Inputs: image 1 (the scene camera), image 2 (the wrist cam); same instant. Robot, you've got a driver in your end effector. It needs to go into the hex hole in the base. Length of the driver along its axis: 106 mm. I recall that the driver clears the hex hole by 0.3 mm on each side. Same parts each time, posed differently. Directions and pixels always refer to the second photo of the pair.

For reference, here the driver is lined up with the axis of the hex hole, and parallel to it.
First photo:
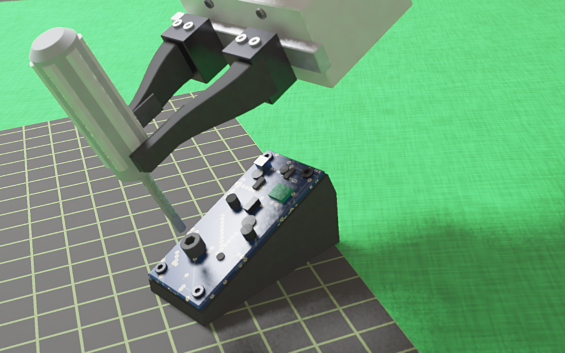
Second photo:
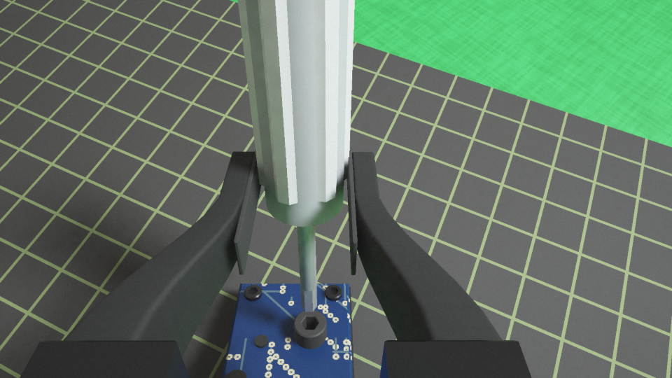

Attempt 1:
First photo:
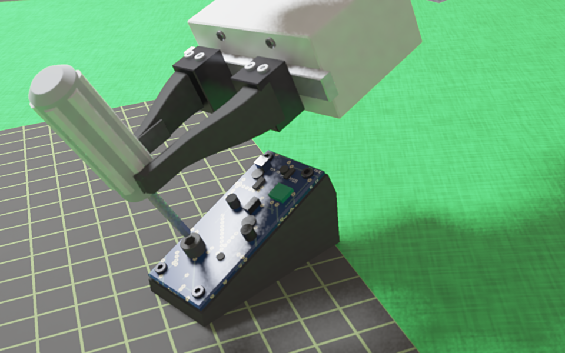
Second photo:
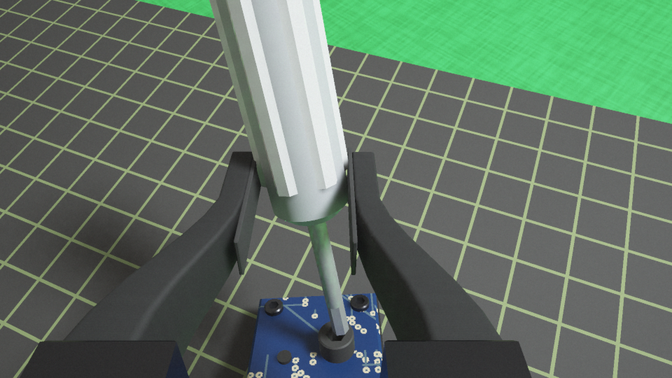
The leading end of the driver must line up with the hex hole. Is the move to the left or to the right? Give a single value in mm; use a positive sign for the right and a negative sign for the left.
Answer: -2
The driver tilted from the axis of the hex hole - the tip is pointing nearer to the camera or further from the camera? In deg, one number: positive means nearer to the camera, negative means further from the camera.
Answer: 7
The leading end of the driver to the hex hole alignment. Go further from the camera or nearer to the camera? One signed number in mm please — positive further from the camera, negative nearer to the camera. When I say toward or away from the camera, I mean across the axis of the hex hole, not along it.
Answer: 1
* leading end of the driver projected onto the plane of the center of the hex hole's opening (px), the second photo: (341, 337)

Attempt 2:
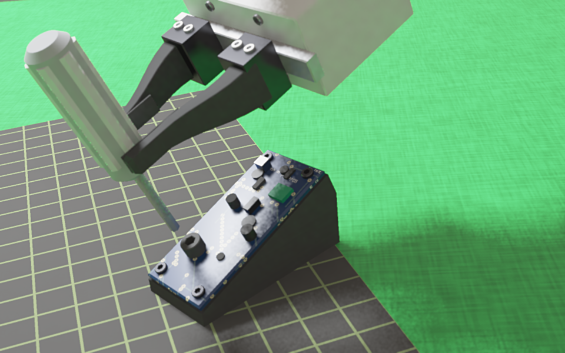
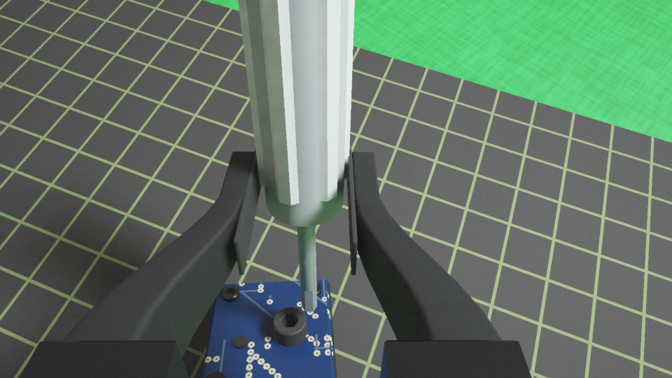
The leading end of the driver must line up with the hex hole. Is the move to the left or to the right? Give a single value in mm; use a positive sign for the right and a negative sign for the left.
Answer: -6
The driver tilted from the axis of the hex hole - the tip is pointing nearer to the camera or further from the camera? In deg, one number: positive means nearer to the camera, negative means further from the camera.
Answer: 0
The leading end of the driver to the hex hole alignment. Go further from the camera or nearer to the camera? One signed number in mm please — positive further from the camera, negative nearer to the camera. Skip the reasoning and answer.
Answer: 0
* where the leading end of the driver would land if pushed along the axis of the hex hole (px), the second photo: (309, 318)

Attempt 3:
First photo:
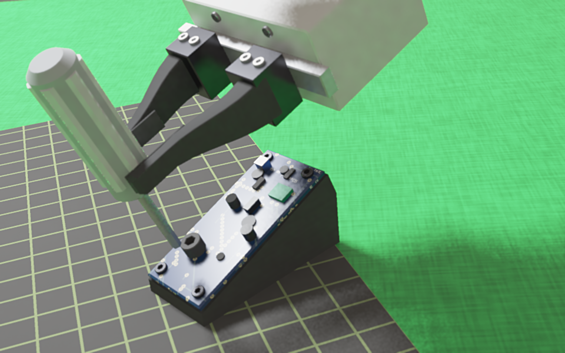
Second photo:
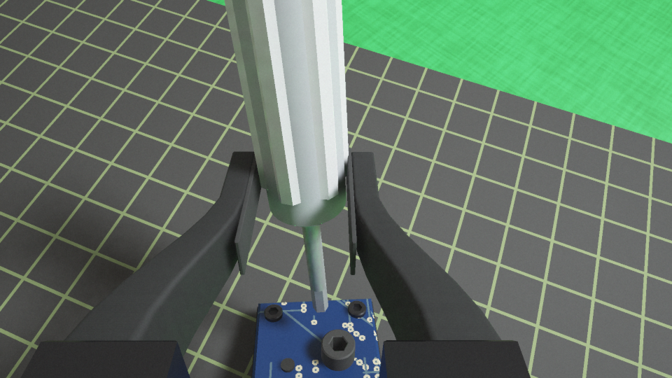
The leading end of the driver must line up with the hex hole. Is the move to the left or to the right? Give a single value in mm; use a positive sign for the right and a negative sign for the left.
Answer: 5
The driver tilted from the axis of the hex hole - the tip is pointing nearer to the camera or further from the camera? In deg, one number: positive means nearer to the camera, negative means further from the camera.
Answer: 0
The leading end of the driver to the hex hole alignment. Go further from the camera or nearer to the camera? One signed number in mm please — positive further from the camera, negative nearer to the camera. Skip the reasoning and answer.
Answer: -7
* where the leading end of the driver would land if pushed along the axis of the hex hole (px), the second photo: (321, 323)

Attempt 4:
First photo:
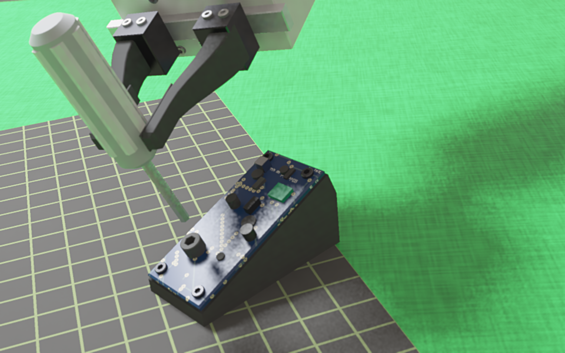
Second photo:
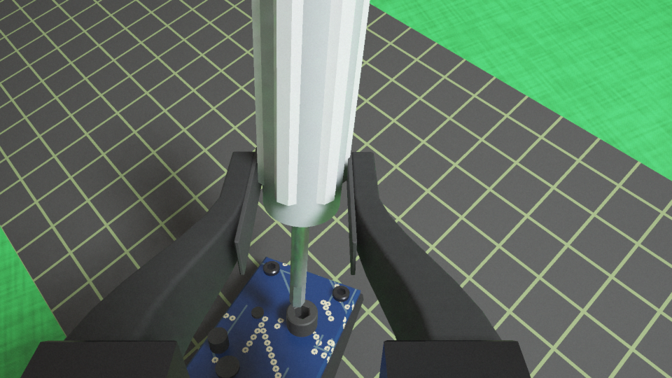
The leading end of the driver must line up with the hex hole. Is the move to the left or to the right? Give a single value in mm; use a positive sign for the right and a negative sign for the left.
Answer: 1
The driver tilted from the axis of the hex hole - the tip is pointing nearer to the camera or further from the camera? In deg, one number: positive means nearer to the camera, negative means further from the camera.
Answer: -1
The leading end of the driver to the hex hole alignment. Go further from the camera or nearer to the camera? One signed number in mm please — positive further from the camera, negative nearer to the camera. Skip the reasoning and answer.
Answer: 4
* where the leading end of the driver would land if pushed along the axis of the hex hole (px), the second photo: (297, 322)
